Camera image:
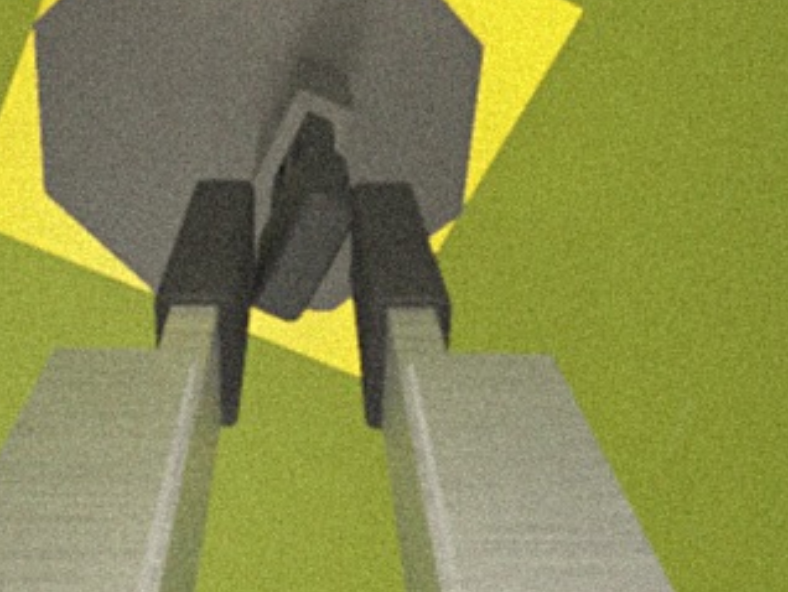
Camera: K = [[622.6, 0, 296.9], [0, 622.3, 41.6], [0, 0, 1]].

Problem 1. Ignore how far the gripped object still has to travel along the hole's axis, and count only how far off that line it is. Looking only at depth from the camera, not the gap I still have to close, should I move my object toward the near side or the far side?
Toward the far side.

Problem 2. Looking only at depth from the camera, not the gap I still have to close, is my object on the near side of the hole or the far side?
It's on the near side.

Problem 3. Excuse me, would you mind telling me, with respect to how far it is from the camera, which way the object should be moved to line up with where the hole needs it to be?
Farther from the camera

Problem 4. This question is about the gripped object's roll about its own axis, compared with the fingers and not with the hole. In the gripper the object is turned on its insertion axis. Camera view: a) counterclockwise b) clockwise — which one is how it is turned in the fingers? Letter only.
b

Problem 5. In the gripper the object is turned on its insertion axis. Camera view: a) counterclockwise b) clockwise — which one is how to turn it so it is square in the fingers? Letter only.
a
